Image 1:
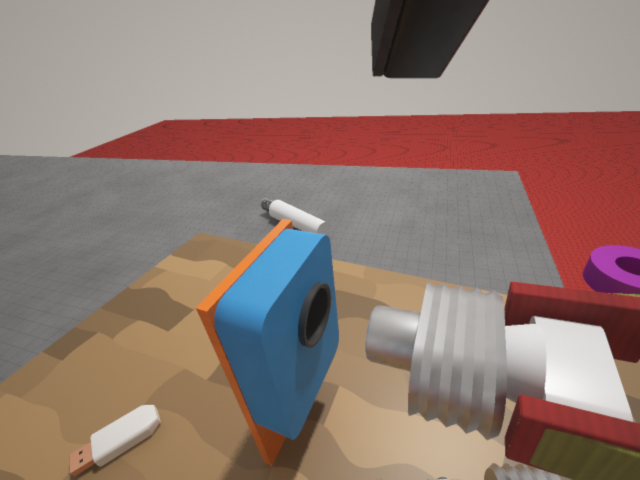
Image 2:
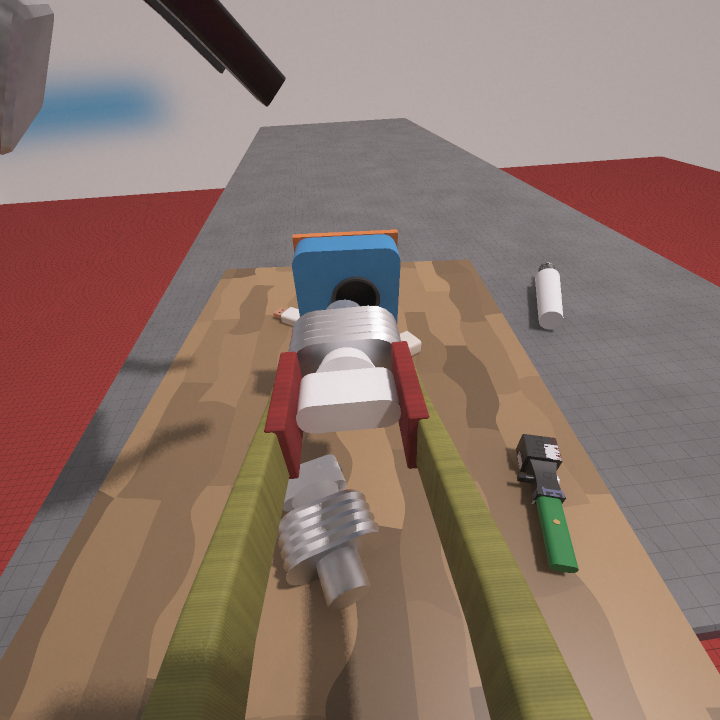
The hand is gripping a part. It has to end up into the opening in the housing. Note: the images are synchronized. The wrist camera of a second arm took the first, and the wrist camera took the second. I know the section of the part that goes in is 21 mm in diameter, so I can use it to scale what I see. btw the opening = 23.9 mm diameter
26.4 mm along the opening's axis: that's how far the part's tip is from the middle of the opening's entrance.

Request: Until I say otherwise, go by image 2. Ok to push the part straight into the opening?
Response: Not yet. Tilt the part's tail end 4° to the far side, pivoting on its tip. Move the part 6.7 mm right and 6.7 mm to the far side. Then push it straight in.

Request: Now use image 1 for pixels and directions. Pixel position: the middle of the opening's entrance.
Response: (319, 315)

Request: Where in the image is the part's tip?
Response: (373, 332)

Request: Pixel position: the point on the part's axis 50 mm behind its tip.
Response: (526, 364)

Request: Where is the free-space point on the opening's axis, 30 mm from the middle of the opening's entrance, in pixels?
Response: (386, 333)

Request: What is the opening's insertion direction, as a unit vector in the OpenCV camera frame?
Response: [-0.91, -0.15, 0.38]

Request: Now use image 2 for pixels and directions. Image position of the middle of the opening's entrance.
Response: (355, 301)

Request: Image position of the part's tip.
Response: (344, 317)

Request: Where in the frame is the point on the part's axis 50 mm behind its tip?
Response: (346, 380)

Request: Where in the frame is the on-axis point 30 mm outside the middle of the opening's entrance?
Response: (357, 331)

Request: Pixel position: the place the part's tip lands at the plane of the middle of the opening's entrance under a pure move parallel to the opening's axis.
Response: (343, 291)

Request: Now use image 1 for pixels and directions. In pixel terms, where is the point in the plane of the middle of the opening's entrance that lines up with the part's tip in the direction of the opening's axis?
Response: (310, 315)
